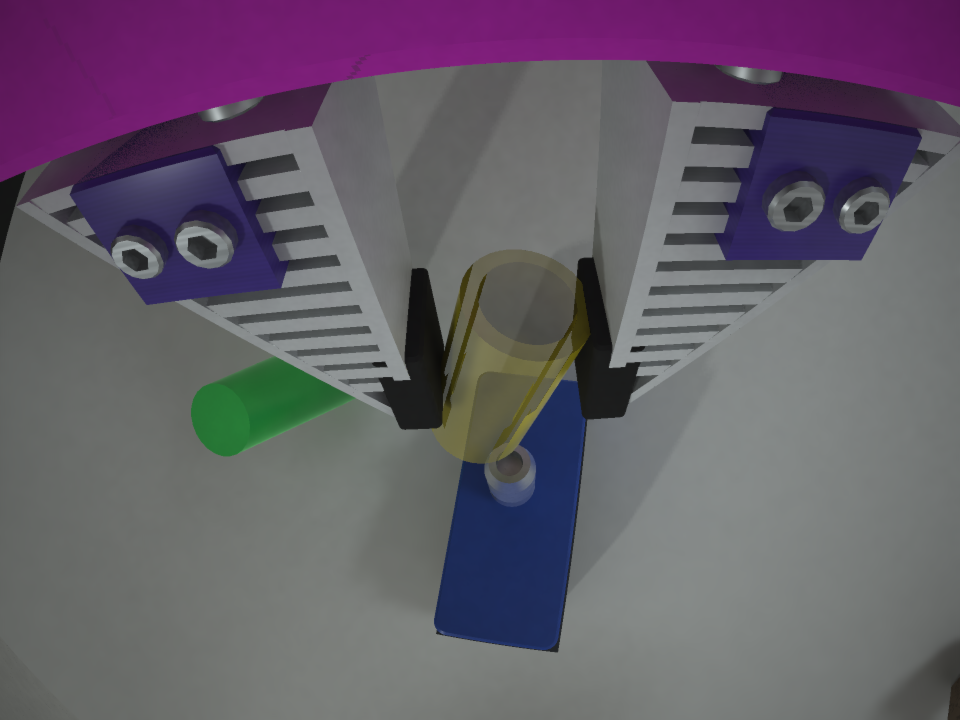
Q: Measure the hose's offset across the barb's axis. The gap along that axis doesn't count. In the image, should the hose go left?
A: No
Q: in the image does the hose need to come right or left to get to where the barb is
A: right
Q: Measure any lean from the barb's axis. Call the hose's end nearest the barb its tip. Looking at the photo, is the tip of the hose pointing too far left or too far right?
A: It's pointing too far left.
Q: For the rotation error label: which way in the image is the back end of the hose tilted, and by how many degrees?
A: Right, 16°
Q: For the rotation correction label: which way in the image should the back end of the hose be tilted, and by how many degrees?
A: Left, 16°
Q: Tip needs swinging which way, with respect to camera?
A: Away from the camera.
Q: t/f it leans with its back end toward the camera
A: false
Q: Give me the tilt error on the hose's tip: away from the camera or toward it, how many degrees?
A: Toward the camera, 3°
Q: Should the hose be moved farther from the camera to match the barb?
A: No
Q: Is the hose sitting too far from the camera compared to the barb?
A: Yes
